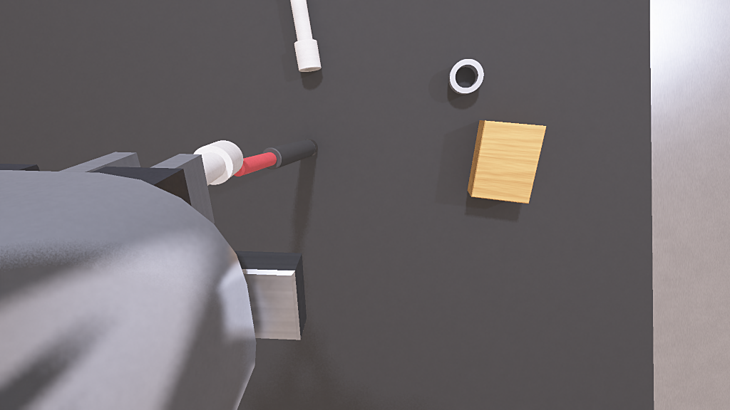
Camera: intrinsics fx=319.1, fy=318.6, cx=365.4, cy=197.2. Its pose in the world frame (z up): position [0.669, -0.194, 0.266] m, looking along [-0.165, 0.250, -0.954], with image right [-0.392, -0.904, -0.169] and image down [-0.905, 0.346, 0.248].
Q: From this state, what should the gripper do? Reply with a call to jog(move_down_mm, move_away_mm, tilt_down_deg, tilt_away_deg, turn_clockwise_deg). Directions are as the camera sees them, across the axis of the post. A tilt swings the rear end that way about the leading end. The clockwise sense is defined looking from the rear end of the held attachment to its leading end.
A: jog(6.6, -0.1, -6, 16, 0)
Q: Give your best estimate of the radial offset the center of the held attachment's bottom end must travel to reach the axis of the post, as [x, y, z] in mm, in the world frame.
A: [-6.5, 1.0, 0.0]
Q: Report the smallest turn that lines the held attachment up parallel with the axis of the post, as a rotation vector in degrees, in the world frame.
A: [-15, 9, 0]
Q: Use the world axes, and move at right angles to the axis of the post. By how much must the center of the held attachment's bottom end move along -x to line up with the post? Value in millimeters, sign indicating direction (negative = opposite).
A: 6.5
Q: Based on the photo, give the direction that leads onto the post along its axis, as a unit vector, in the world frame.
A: [0.00, 0.00, -1.00]
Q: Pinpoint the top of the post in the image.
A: (236, 168)
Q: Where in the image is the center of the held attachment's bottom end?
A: (225, 158)
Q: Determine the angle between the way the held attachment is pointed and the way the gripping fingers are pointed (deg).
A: 11
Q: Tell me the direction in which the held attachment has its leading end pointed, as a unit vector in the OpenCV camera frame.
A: [-0.13, -0.28, 0.95]
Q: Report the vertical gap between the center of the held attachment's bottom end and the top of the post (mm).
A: 5.9
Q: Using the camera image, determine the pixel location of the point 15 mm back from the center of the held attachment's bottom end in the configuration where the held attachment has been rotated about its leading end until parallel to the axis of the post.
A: (205, 162)
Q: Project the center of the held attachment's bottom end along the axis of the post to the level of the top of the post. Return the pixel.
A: (231, 156)
